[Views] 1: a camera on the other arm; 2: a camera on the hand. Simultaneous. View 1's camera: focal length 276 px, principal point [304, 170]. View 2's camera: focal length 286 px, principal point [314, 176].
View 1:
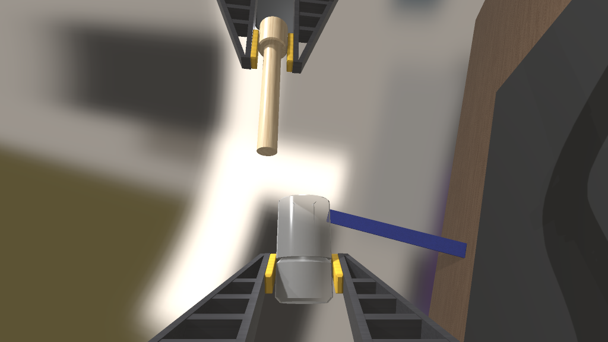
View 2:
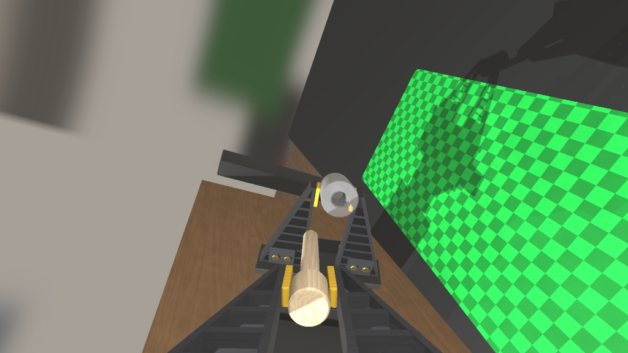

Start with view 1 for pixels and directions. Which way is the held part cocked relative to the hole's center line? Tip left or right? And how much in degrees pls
0°
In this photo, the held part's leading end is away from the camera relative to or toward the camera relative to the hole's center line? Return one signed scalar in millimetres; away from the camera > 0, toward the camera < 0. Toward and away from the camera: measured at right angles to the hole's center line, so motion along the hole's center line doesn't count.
-15.6
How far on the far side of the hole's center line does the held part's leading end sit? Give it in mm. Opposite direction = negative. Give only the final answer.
-15.6
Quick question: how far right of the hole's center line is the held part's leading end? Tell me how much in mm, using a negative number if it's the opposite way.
-12.7
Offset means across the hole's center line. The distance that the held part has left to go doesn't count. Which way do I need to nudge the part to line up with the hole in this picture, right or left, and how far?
Right, 12.7 mm
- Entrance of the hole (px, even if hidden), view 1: [304, 201]
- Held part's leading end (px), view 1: [266, 151]
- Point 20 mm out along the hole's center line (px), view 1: [304, 151]
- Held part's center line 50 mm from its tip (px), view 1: [273, 34]
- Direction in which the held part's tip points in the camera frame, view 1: [0.00, 0.92, -0.38]
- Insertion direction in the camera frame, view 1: [0.00, 0.92, -0.39]
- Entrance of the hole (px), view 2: [339, 199]
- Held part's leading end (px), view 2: [310, 237]
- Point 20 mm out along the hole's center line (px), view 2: [344, 209]
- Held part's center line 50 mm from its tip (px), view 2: [309, 300]
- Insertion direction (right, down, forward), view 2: [0.00, -0.13, 0.99]
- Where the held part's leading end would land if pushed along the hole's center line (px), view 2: [310, 229]
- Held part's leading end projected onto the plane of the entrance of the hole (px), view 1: [264, 186]
